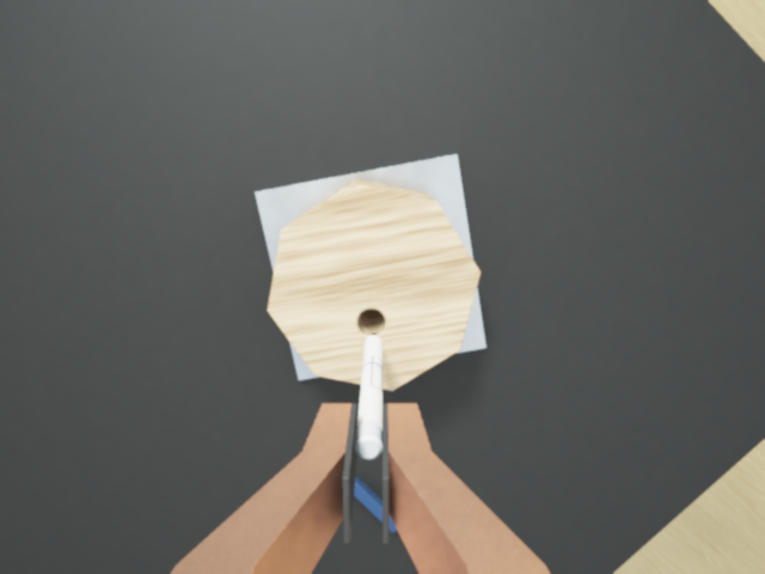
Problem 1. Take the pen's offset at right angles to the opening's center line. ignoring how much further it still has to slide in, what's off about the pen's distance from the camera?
it's too far

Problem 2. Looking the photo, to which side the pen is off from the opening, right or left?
Right

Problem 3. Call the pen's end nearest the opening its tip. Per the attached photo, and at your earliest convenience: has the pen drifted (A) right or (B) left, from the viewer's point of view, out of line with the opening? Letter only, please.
A

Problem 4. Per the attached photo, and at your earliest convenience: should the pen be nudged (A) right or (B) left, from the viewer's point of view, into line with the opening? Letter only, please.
B
